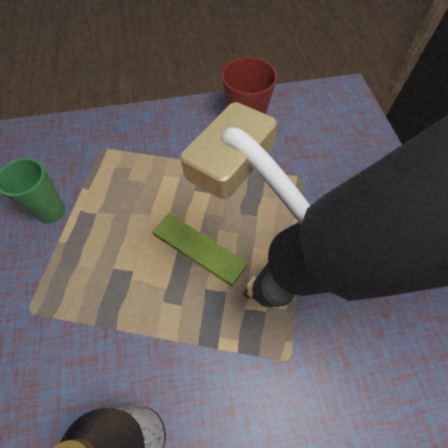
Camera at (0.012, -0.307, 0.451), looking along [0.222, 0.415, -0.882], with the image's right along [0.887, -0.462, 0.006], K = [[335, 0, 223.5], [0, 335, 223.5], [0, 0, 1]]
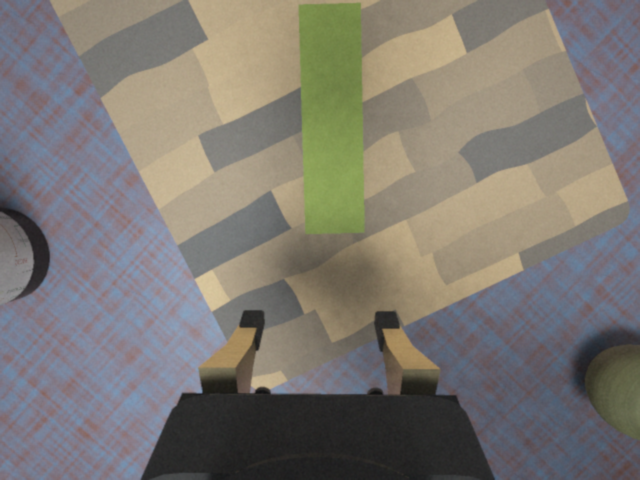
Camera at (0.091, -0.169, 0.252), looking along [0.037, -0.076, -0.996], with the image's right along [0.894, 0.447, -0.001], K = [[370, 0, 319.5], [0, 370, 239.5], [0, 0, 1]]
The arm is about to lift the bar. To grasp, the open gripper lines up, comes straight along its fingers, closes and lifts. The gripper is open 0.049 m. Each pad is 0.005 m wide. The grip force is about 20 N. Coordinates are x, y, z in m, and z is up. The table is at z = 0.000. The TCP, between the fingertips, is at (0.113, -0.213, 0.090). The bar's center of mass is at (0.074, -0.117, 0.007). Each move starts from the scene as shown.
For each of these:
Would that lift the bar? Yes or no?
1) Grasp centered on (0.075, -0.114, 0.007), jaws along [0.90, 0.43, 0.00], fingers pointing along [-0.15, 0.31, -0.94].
Yes
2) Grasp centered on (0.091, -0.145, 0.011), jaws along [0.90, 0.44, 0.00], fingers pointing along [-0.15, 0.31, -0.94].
Yes
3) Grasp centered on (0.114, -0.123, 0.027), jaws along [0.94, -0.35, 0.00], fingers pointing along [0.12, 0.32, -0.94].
No
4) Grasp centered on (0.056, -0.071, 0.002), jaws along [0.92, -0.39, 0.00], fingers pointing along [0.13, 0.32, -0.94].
No
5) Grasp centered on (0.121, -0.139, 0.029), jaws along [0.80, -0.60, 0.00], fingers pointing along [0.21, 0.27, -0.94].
No
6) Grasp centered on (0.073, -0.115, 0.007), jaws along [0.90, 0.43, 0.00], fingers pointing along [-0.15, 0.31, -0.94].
Yes
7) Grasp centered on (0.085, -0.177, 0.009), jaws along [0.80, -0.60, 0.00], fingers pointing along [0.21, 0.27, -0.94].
No
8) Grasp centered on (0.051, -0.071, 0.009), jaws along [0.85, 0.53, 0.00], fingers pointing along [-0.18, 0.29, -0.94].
Yes
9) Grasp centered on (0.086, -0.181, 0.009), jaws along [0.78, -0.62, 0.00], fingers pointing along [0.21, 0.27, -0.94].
No
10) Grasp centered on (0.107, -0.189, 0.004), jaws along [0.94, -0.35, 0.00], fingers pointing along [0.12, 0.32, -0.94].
No
